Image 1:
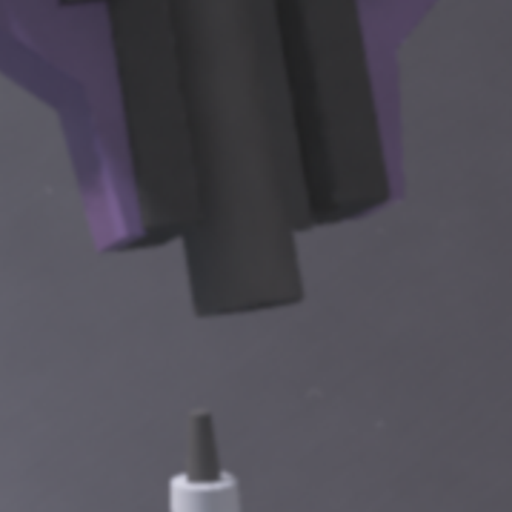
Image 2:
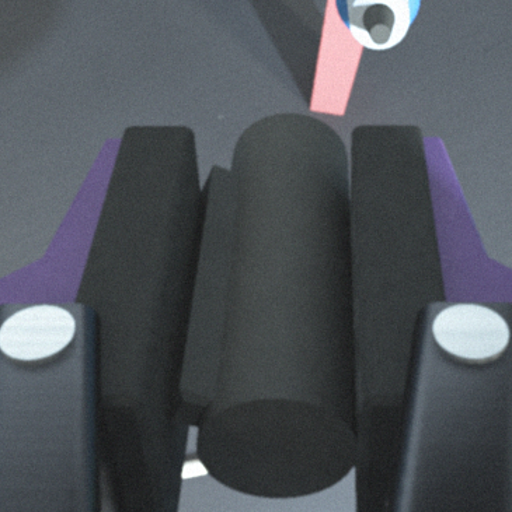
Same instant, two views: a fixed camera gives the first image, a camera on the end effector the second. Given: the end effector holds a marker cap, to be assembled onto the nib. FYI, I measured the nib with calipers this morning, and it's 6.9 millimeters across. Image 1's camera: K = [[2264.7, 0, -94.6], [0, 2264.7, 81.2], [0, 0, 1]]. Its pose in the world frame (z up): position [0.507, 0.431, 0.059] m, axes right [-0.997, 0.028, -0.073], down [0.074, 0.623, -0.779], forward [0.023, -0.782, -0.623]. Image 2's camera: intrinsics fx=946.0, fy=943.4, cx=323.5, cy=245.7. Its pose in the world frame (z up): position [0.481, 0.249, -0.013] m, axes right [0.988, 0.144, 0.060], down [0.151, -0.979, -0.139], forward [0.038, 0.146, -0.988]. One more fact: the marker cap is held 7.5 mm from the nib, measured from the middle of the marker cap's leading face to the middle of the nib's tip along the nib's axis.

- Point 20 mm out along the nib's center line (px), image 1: (184,202)

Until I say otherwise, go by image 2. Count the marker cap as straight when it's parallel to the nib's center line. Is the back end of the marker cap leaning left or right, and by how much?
Right, 3°

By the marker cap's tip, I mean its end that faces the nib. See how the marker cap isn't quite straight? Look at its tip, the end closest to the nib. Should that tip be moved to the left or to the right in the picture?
Right
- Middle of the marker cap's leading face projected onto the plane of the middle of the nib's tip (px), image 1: (254,383)
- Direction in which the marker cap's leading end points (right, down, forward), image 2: [0.00, -0.65, 0.76]
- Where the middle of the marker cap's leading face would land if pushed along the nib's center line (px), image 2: (295,133)
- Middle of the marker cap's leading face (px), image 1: (249,308)
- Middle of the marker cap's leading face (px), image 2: (290,160)

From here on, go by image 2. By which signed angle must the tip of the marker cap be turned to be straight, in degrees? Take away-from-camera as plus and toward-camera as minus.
+14°

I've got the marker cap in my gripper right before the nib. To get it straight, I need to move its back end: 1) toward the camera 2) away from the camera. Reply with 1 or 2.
1
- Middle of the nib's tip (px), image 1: (199,411)

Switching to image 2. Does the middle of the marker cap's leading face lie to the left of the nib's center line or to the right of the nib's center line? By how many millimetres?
Left, 7.8 mm
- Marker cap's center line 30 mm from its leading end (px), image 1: (201,16)
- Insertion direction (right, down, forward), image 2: [0.03, -0.45, 0.89]
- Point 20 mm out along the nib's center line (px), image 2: (385,97)
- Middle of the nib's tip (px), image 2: (380,35)
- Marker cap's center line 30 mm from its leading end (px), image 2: (279,403)

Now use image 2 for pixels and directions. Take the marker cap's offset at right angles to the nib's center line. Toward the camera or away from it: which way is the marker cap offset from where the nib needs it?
Away

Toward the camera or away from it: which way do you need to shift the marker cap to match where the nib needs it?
Toward
